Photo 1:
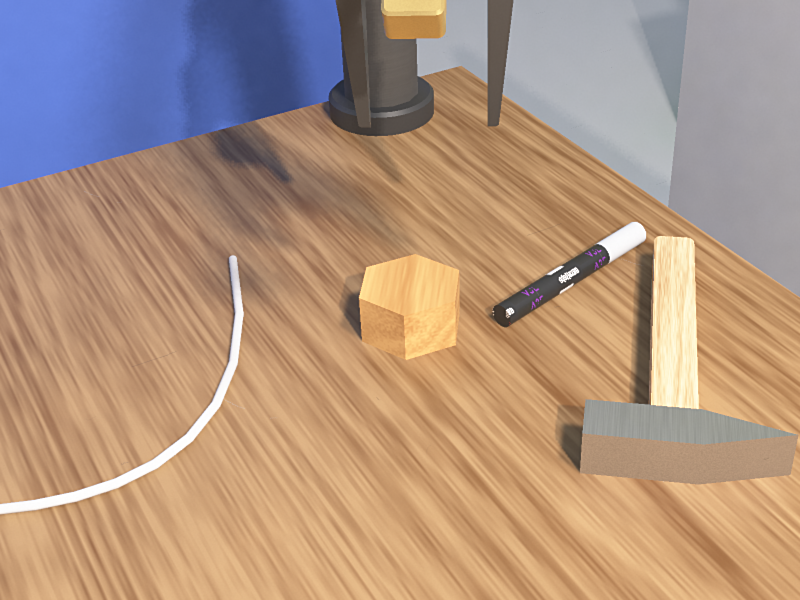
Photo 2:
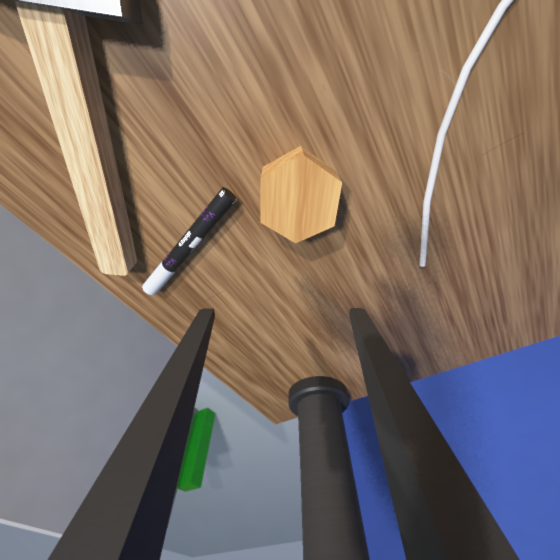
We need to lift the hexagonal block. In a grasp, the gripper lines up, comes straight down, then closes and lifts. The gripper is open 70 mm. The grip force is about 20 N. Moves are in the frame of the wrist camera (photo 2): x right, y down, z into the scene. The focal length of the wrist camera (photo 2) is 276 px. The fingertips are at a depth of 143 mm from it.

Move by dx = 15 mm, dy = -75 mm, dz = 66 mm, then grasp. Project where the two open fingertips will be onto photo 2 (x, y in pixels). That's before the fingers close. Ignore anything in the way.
(255, 202) and (347, 202)

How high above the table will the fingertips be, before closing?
38 mm

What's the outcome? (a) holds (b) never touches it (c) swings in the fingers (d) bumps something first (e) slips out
b

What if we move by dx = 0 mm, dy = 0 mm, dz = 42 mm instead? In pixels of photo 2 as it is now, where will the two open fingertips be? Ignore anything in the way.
(229, 304) and (333, 304)

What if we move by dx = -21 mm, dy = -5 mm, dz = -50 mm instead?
(118, 312) and (326, 312)
